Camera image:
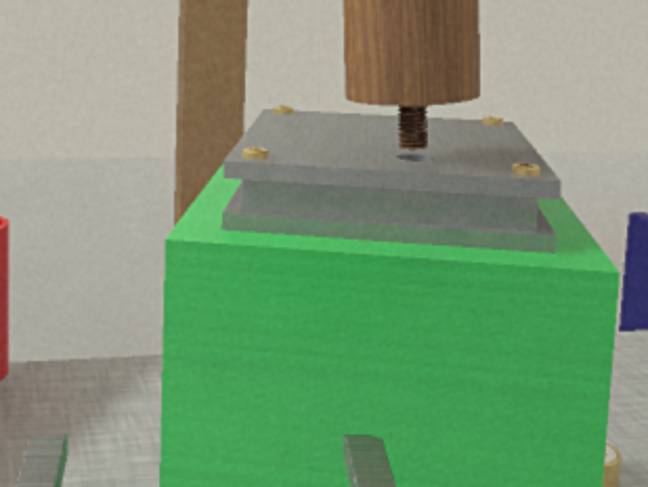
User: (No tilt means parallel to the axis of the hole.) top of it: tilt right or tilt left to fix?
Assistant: right
